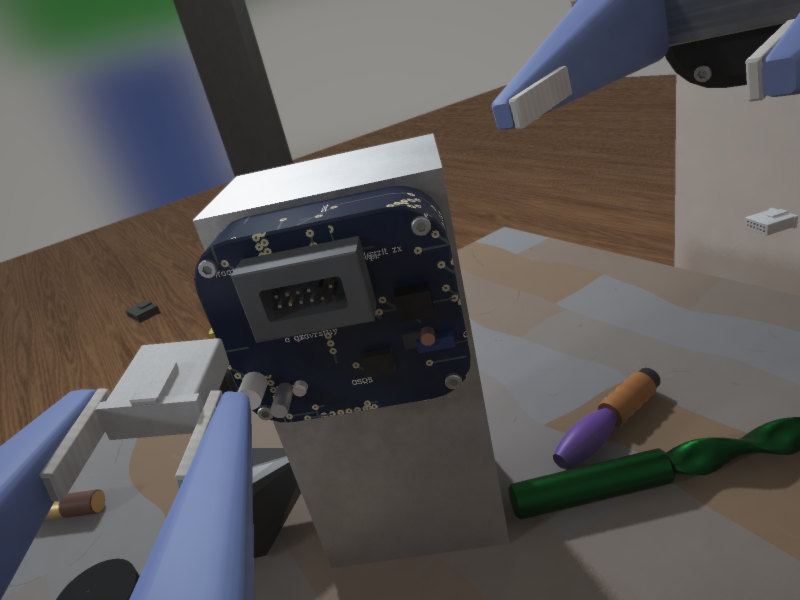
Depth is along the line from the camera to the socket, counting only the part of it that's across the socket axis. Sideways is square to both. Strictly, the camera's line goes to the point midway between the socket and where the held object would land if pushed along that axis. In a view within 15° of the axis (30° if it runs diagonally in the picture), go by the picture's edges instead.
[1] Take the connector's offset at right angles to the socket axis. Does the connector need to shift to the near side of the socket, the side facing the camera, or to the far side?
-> near

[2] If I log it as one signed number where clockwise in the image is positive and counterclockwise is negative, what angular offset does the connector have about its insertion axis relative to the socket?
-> 6°

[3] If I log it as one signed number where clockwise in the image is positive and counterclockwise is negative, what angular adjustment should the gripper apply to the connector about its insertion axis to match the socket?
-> -6°

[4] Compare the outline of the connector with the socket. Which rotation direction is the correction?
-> Counterclockwise

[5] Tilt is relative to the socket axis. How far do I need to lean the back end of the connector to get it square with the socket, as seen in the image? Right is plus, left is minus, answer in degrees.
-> -3°

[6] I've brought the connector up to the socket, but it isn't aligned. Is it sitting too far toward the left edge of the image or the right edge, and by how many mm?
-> The left edge, 17.5 mm

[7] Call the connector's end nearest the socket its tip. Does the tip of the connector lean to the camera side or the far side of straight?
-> It leans to the camera side, by 3°.

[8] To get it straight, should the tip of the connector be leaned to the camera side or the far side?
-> Lean it 3° to the far side.

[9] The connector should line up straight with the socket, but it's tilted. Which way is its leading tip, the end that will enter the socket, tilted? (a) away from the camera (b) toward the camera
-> b

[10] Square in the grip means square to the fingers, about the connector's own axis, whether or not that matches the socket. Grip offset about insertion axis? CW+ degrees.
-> -7°
